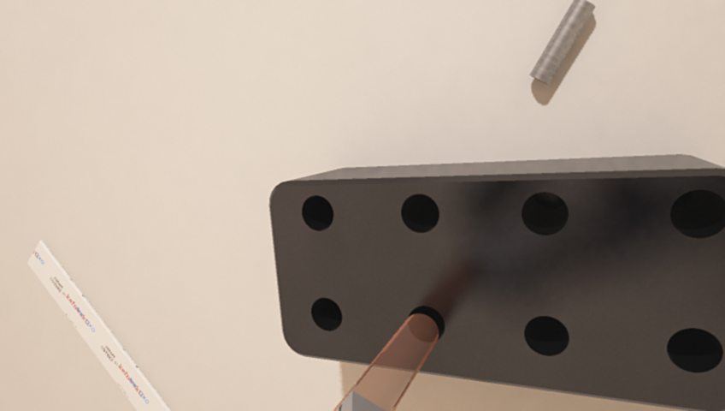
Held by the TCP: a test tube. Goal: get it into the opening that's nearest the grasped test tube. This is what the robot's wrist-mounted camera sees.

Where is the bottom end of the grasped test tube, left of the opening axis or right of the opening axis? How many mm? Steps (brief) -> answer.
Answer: Tip at (422, 329), opening at (426, 324)
Gap along the axis ≈ 3.0 mm
Pushed straight in, it lands at (424, 326)
Its miss has a component of 1.5 px left
Scale that way ≈ 2.85 px/mm
Offset = 1.5 / 2.85 = 0.5 mm
Final answer: 0.5 mm left
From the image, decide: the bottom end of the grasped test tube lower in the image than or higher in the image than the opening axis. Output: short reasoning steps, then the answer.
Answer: Tip at (422, 329), opening at (426, 324)
Gap along the axis ≈ 3.0 mm
Pushed straight in, it lands at (424, 326)
Its miss has a component of 2.1 px down in the image
Scale that way ≈ 2.72 px/mm
Offset = 2.1 / 2.72 = 0.8 mm
Final answer: Lower
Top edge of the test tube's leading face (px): (422, 314)
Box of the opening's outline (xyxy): [407, 305, 444, 342]
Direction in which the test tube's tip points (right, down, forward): [0.40, -0.17, 0.90]
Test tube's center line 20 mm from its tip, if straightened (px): (403, 356)
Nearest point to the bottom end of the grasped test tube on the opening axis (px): (423, 327)
